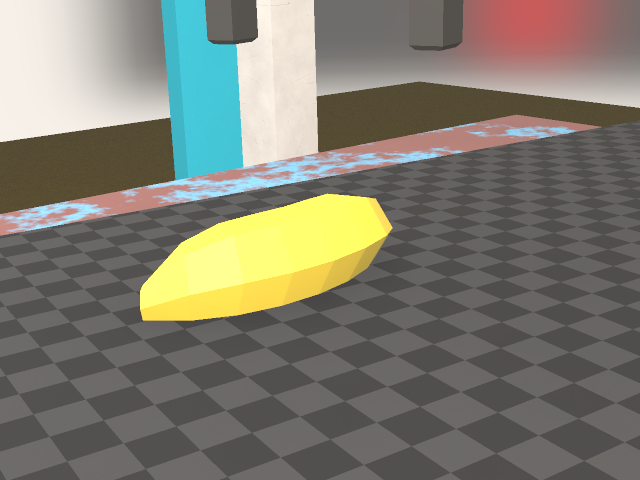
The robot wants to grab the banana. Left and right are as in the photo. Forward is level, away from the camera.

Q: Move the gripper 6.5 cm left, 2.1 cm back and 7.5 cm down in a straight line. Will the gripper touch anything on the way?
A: Yes.
